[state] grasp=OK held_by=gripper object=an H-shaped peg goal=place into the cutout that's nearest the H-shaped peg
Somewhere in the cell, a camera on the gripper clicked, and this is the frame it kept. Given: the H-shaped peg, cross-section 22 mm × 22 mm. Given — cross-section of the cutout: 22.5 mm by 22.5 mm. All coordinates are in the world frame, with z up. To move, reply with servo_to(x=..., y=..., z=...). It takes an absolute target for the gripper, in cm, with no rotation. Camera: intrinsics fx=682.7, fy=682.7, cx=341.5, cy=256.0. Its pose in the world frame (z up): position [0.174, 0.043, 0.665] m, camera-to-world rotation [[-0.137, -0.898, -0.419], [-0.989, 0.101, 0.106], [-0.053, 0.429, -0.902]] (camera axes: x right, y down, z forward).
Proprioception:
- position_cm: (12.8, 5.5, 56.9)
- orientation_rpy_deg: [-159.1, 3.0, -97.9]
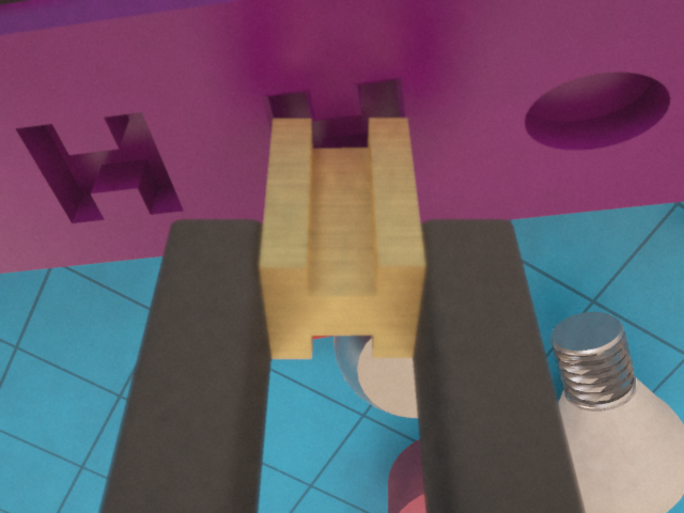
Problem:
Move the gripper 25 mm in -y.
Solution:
servo_to(x=12.8, y=3.0, z=56.9)
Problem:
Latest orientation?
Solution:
[-159.1, 3.0, -97.9]
